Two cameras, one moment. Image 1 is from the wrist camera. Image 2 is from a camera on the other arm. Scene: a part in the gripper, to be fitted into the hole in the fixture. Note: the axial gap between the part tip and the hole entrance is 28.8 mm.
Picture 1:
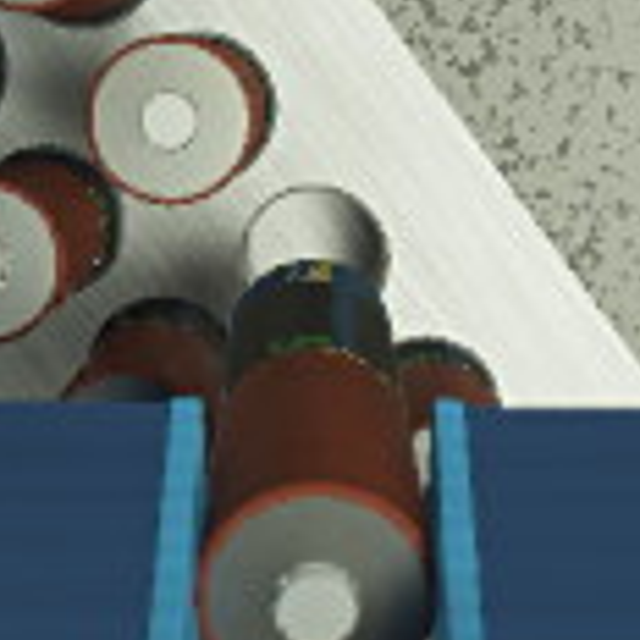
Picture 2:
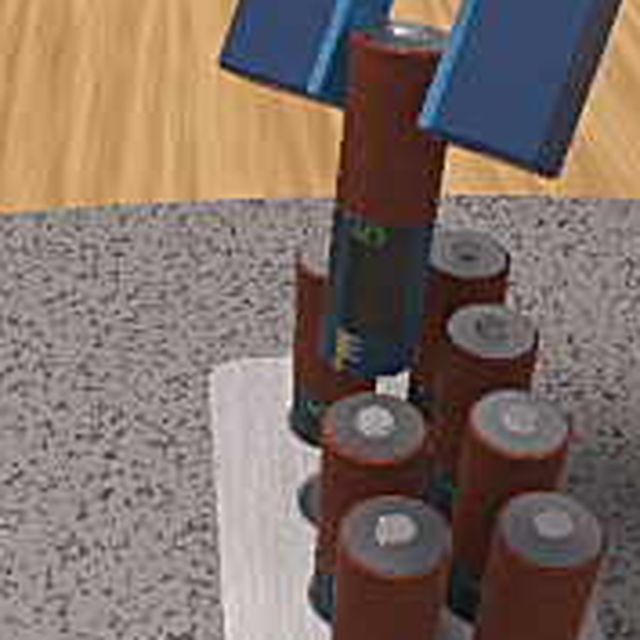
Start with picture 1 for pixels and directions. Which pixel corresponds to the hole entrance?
(314, 260)

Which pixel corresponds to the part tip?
(311, 336)

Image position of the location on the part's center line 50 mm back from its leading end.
(317, 600)

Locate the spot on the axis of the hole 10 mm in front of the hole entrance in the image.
(313, 272)

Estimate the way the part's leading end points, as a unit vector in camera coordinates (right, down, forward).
[-0.02, -0.23, 0.97]

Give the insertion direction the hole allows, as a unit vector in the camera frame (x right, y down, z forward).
[-0.01, -0.09, 1.00]

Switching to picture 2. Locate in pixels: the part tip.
(366, 354)

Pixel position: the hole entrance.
(345, 500)

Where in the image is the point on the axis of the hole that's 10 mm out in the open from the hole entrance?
(348, 456)

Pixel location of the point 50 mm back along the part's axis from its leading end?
(407, 35)

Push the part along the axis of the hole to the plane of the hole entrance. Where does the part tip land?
(356, 489)

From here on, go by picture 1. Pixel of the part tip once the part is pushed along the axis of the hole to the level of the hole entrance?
(312, 289)

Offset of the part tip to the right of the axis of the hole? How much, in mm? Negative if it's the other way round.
-0.2

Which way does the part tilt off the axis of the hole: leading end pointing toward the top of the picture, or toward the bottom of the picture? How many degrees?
Up, 8 deg

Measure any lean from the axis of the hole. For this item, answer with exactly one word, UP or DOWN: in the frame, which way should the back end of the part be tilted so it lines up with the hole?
UP

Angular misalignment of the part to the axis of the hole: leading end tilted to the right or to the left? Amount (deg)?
Left, 1 deg

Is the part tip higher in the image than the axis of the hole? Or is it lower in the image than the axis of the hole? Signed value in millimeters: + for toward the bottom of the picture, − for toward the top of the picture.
+3.1
